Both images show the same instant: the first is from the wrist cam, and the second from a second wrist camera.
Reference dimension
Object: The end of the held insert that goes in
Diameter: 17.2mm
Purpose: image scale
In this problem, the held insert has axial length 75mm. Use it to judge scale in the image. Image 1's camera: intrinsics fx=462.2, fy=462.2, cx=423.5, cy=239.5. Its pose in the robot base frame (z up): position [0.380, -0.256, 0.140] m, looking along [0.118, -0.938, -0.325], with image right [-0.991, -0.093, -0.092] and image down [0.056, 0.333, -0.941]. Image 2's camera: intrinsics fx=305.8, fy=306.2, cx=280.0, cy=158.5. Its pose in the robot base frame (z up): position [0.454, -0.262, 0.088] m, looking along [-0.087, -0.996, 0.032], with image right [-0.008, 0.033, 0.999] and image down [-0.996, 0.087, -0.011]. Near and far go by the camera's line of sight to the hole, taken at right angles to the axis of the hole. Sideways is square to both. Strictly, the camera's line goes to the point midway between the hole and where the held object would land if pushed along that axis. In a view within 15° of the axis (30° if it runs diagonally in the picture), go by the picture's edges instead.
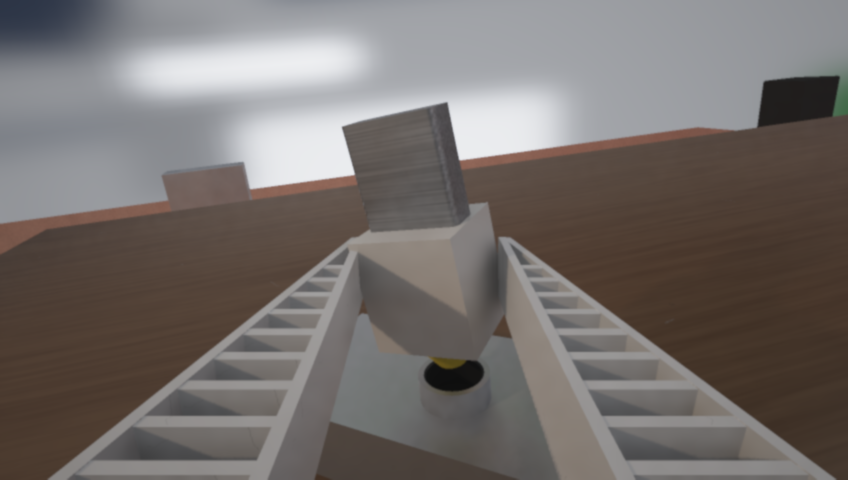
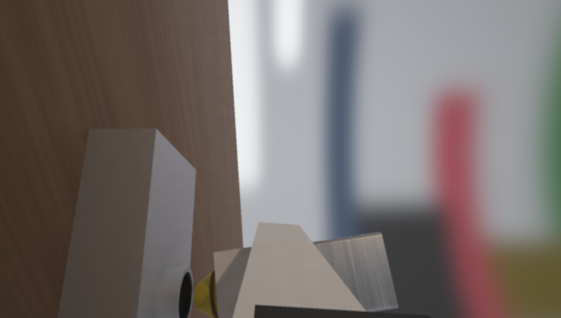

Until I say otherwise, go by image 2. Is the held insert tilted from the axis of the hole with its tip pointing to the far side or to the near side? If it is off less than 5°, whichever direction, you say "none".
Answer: none
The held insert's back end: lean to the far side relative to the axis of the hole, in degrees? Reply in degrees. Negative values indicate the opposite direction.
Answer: -3.9
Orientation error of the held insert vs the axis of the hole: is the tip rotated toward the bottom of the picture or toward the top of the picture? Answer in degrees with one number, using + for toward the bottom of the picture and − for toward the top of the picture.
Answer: 6.7
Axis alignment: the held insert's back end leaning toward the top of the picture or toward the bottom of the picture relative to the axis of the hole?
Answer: Up
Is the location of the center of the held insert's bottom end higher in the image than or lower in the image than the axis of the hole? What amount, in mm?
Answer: Higher, 0.1 mm
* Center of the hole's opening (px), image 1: [453, 372]
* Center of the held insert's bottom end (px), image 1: [452, 359]
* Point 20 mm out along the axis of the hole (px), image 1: [449, 315]
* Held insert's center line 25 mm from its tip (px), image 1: [435, 287]
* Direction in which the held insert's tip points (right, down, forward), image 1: [0.22, 0.92, 0.31]
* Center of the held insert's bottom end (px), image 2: [197, 296]
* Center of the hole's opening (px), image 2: [185, 297]
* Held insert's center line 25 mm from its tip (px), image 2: [260, 287]
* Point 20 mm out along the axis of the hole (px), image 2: [237, 296]
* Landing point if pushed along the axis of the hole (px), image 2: [185, 297]
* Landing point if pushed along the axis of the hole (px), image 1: [453, 372]
